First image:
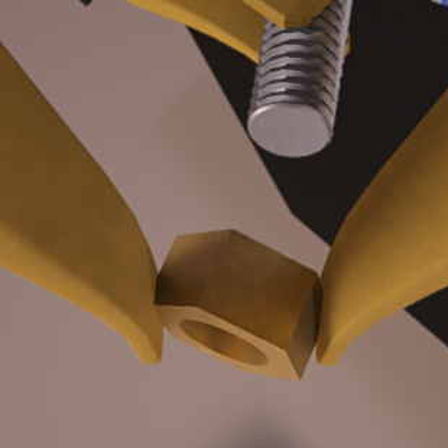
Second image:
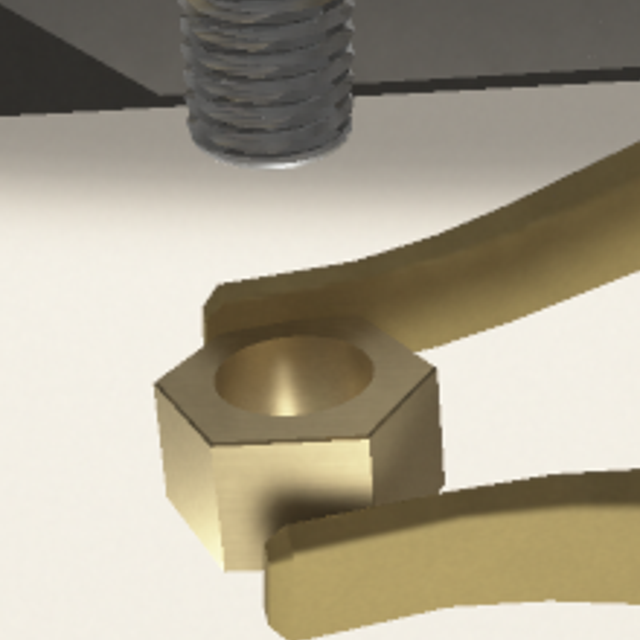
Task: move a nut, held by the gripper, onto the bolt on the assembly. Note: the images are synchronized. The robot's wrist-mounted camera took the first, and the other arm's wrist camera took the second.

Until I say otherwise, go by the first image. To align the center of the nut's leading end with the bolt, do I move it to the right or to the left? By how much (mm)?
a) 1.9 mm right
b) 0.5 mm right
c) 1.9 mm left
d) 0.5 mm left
a

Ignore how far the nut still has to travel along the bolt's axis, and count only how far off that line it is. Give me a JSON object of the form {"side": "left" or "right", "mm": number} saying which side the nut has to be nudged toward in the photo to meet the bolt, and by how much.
{"side": "right", "mm": 1.9}

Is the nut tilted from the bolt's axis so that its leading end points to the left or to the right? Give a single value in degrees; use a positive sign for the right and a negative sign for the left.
+14

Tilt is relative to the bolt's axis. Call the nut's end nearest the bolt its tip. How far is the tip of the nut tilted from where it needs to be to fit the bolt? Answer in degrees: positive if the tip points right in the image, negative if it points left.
+14°

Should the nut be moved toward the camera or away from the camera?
away from the camera

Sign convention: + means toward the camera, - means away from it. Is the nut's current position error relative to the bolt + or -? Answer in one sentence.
The error is +.
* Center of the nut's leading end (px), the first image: [255, 273]
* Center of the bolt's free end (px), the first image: [288, 133]
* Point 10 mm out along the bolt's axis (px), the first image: [280, 182]
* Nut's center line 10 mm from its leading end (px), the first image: [232, 324]
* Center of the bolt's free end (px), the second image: [271, 129]
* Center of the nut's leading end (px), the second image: [293, 373]
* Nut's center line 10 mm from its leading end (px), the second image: [301, 460]
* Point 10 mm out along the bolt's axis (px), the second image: [274, 217]
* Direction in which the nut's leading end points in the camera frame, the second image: [-0.09, -0.97, -0.21]
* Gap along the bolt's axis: 28.3 mm
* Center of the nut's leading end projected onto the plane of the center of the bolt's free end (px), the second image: [287, 137]
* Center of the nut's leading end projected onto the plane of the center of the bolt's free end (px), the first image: [279, 128]
